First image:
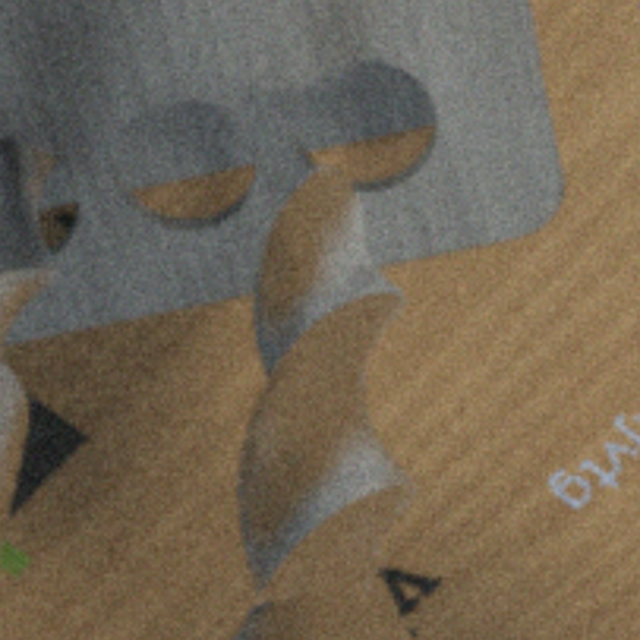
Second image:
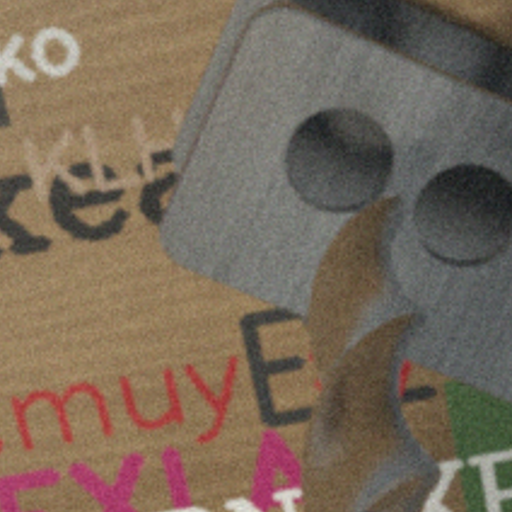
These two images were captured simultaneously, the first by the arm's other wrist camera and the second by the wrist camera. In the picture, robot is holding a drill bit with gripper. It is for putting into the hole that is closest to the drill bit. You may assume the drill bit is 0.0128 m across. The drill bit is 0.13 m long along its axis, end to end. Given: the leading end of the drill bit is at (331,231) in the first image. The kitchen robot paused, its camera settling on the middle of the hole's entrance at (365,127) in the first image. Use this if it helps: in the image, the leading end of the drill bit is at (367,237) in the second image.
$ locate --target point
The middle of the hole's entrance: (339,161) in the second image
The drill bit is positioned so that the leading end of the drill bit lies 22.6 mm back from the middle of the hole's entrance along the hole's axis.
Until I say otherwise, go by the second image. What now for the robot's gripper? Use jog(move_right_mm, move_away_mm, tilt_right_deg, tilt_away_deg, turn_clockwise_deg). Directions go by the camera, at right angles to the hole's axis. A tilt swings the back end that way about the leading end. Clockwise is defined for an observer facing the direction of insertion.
jog(-2.4, -2.1, 2, -3, 0)
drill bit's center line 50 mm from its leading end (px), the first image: (326,505)
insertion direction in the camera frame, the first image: [0.00, -0.51, 0.86]
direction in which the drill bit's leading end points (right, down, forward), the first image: [0.00, -0.45, 0.89]
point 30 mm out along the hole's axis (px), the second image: (347,244)
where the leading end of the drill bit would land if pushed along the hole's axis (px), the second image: (360,175)
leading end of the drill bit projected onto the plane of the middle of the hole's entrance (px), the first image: (332,128)
